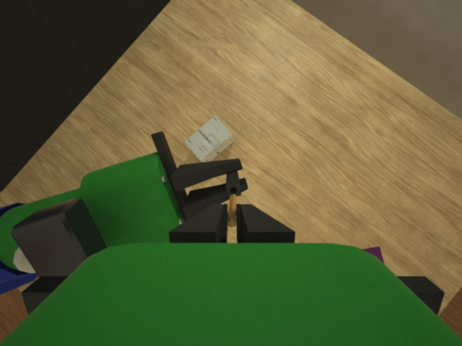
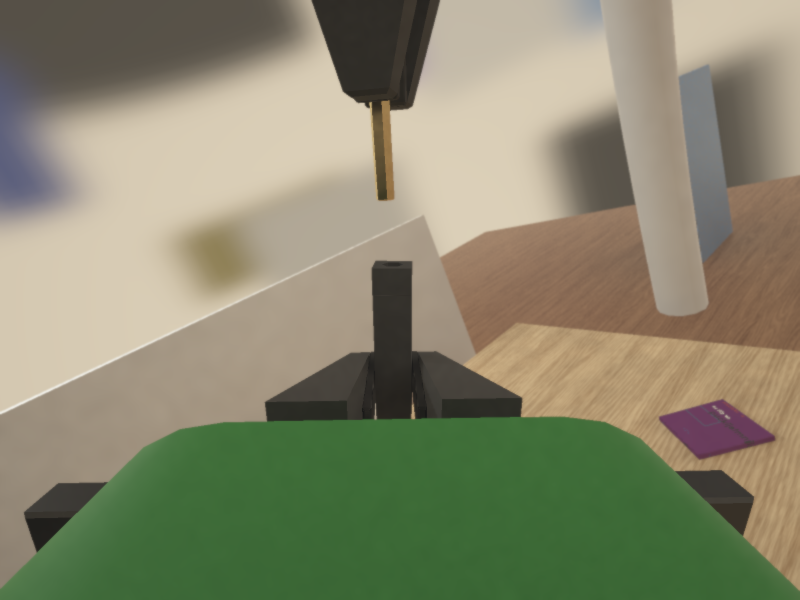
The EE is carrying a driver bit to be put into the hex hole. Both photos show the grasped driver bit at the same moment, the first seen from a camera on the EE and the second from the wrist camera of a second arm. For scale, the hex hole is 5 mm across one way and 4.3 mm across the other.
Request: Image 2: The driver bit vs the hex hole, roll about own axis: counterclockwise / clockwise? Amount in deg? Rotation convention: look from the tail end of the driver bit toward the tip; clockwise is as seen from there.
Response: Clockwise, 14°
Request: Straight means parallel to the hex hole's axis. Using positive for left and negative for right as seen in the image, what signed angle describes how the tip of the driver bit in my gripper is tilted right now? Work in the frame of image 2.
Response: -2°
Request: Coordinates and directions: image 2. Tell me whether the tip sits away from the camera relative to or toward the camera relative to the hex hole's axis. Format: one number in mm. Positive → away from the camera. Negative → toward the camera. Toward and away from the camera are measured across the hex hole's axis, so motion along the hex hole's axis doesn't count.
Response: 0
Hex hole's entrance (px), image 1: (233, 190)
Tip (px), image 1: (233, 197)
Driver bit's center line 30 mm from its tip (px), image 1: (231, 221)
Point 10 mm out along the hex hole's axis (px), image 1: (233, 196)
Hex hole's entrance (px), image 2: (392, 264)
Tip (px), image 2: (385, 200)
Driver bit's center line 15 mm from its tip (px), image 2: (380, 124)
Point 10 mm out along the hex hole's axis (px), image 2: (392, 220)
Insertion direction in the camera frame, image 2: [0.01, 0.95, 0.31]
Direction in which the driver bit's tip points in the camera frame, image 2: [0.05, 0.94, 0.34]
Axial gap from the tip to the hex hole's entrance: 14 mm
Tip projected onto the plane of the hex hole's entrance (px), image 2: (386, 264)
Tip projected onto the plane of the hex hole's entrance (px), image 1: (233, 188)
